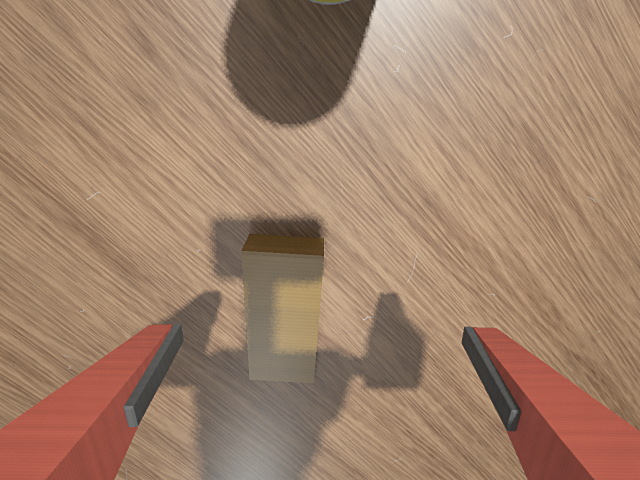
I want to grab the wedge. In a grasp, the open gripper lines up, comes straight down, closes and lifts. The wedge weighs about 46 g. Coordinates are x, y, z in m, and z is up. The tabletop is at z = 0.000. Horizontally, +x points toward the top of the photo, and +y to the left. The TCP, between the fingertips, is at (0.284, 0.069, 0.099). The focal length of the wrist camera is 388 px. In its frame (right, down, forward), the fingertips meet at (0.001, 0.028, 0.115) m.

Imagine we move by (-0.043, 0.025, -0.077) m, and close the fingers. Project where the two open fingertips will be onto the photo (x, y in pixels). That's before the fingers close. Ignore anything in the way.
(196, 310) and (354, 312)

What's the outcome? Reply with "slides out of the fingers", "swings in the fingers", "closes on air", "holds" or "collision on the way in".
closes on air

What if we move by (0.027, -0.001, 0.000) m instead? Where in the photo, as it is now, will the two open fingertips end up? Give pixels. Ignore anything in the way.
(173, 248) and (480, 251)
